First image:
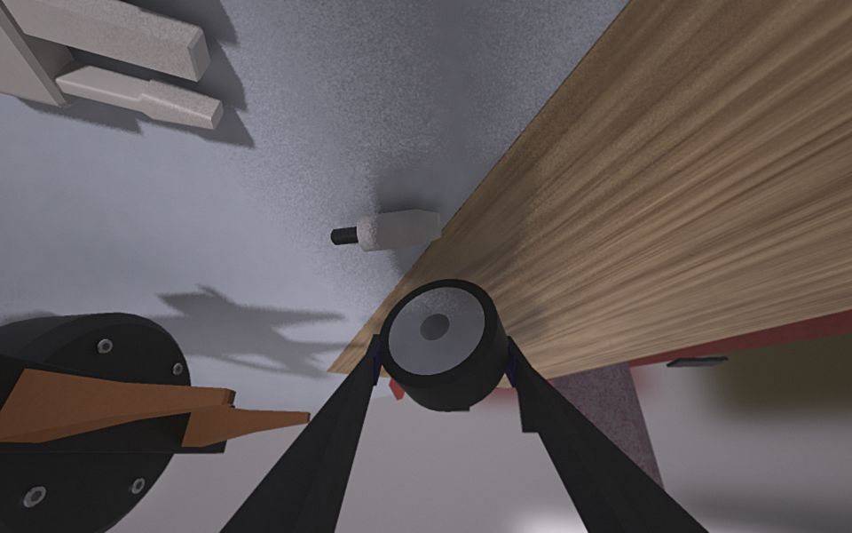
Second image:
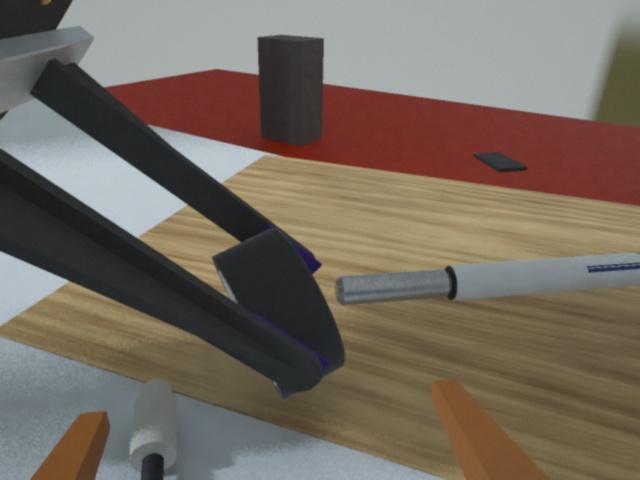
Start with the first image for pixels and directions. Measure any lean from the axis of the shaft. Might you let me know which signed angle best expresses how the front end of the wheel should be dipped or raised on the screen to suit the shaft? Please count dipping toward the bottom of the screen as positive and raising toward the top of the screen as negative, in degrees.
-16°
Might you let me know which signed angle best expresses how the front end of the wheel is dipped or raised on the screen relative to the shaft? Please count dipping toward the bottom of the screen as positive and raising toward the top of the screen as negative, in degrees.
+16°
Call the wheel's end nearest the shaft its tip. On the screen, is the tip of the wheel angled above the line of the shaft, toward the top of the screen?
No
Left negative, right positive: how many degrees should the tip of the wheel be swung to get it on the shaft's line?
-16°
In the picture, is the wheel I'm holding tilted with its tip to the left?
No
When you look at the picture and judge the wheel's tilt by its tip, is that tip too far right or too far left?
The tip is too far right.
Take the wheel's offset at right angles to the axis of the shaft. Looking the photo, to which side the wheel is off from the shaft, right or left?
Left
